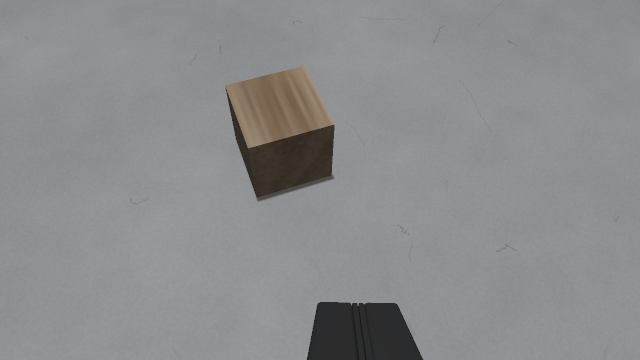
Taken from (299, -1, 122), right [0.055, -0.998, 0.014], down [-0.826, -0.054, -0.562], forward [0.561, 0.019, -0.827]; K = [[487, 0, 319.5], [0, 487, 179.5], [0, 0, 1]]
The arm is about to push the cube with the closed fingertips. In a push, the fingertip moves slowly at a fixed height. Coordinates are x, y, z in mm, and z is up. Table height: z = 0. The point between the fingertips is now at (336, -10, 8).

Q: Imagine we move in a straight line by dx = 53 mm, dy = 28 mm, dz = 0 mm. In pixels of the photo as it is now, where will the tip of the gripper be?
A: (265, 140)

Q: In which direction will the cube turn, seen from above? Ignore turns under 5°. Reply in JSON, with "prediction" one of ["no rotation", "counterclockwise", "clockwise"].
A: {"prediction": "clockwise"}

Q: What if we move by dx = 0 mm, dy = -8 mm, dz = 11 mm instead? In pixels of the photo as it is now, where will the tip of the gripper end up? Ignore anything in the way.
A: (397, 307)

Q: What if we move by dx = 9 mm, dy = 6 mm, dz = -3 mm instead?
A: (332, 291)
